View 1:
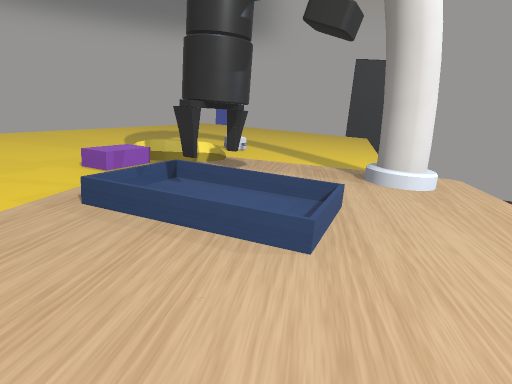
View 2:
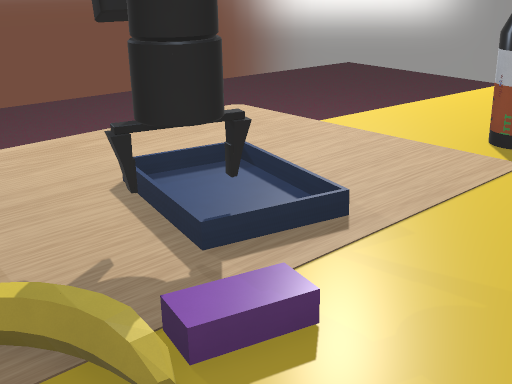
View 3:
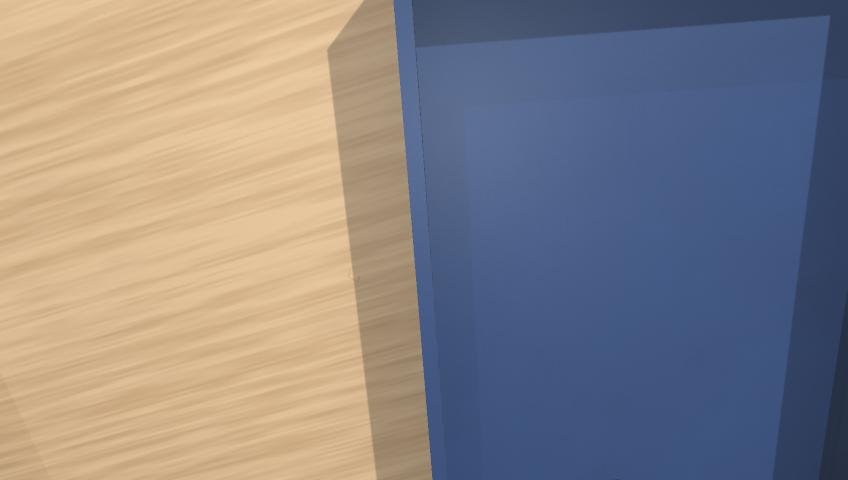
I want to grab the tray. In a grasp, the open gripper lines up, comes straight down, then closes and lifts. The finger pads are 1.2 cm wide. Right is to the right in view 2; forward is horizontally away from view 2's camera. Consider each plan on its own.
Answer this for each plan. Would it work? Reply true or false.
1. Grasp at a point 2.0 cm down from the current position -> true
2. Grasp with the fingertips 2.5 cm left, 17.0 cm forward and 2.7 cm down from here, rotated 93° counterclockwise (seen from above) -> true
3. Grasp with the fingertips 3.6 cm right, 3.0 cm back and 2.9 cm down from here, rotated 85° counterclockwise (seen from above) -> true
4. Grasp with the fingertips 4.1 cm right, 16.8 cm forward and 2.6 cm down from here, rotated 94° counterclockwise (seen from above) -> false
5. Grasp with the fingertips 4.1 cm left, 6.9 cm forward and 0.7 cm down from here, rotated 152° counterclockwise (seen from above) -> false
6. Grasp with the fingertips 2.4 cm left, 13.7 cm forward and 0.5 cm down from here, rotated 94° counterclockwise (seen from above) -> false
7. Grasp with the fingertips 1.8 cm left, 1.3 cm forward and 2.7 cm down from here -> true
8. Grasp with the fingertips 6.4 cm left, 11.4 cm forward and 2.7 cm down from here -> false
